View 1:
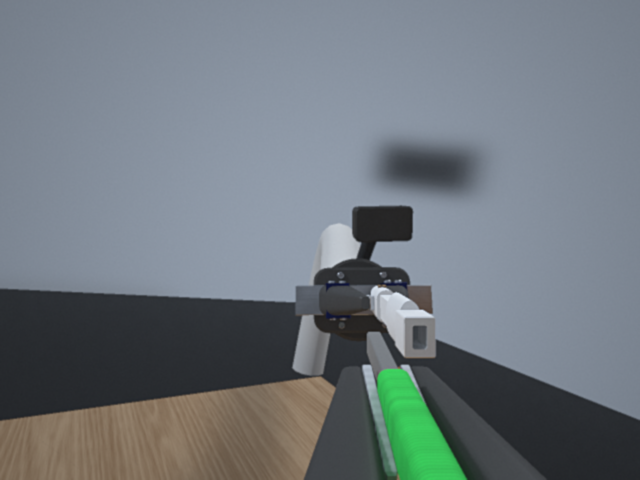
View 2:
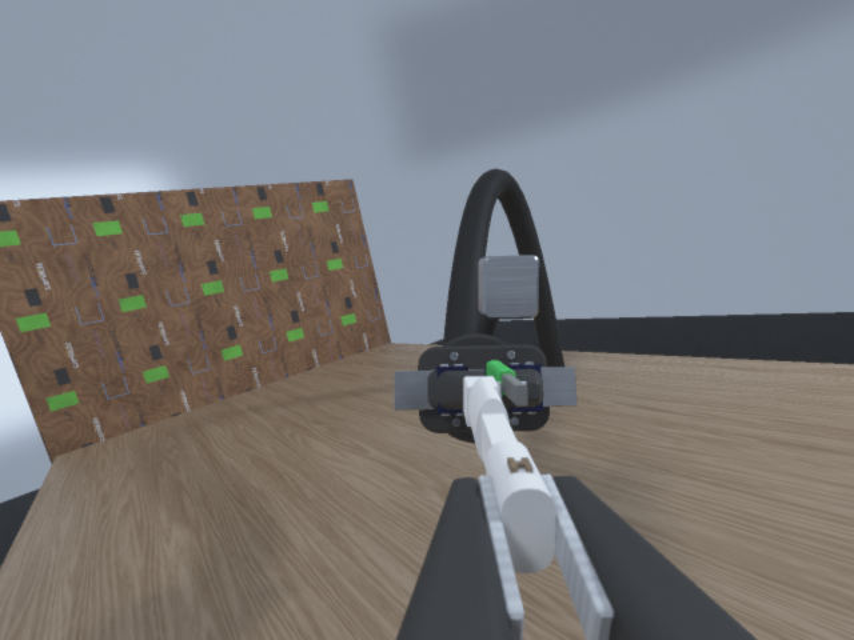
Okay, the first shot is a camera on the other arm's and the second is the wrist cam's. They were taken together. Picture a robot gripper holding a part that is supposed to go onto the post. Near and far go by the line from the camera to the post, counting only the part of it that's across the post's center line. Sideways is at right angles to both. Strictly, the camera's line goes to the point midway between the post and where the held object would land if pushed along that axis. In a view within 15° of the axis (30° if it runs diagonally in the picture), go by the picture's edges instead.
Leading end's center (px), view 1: [419, 337]
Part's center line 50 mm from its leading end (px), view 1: [388, 308]
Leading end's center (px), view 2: [478, 394]
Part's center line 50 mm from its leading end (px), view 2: [503, 464]
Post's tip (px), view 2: [521, 395]
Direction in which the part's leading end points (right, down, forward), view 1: [-0.01, -0.01, -1.00]
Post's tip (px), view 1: [373, 342]
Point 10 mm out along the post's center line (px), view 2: [528, 402]
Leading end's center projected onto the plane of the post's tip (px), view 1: [421, 339]
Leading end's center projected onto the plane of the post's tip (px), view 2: [478, 393]

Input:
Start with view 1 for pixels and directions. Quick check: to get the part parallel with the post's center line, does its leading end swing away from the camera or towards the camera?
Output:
Away

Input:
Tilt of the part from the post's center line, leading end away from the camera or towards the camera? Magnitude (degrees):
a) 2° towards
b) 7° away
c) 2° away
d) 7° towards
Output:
d
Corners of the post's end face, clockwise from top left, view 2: [515, 385], [527, 385], [527, 406], [515, 406]
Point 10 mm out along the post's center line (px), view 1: [368, 331]
